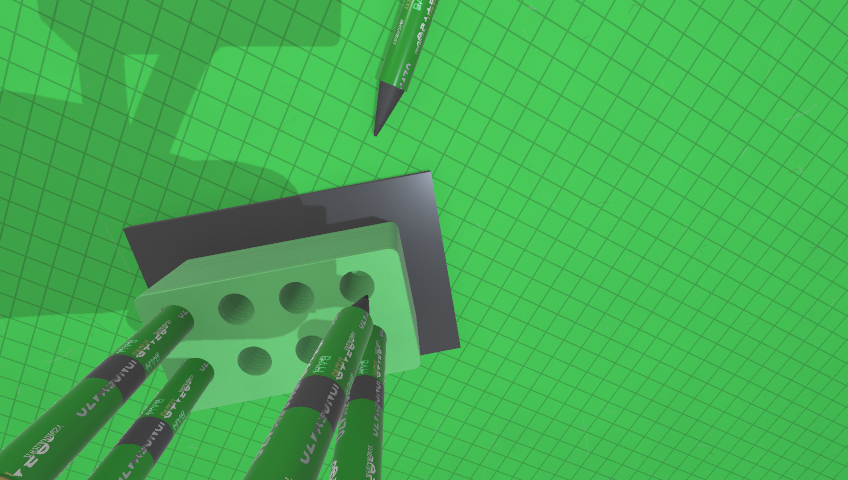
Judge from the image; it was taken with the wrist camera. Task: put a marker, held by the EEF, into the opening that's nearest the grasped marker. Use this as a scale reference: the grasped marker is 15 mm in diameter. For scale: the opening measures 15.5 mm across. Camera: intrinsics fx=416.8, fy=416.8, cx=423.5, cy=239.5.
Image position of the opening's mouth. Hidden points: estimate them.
(357, 286)
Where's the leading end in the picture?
(366, 296)
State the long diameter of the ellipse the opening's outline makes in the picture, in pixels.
35 px
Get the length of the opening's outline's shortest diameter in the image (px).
32 px
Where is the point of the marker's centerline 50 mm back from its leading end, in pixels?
(336, 361)
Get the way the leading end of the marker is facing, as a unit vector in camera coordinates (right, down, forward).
[0.07, -0.30, 0.95]
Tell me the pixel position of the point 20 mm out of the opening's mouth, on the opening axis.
(352, 307)
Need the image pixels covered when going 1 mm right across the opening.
2.3
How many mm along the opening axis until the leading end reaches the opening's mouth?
1.7 mm
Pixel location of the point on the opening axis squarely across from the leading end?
(356, 288)
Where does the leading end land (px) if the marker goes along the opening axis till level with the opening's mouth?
(366, 294)
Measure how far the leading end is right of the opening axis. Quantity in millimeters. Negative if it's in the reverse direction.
4.9
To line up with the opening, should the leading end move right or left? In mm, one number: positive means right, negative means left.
-4.9
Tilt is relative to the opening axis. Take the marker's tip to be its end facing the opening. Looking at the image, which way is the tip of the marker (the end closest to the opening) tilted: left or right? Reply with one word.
right
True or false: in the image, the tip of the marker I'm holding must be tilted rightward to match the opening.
False
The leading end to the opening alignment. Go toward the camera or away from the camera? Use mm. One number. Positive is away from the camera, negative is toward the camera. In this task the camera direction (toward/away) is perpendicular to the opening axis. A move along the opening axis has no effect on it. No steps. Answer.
-3.1
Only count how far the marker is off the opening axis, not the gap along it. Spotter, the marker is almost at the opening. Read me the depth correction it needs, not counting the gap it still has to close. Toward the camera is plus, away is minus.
+3.1 mm
